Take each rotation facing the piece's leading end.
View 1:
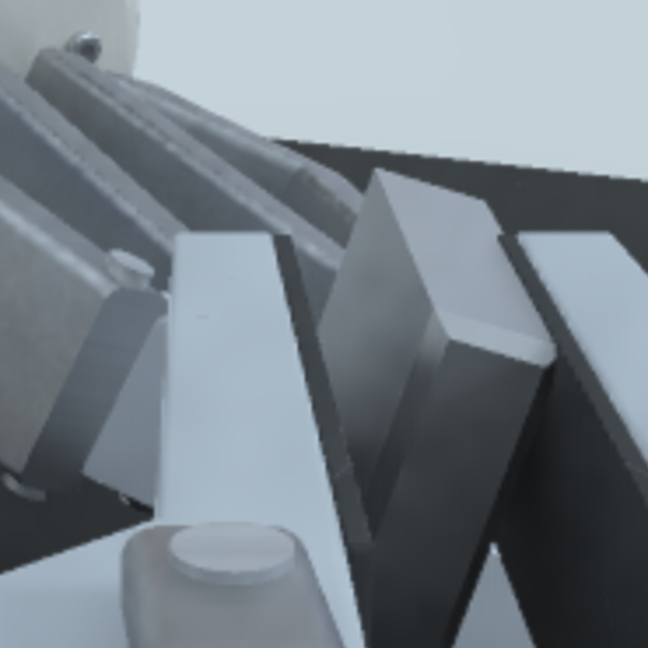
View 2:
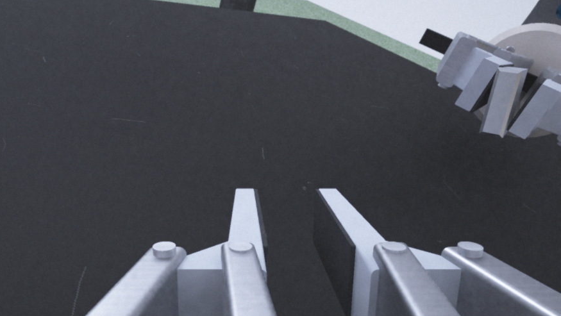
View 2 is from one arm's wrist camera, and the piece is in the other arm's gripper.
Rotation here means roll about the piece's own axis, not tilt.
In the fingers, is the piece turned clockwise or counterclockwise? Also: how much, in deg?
Counterclockwise, 17 degrees
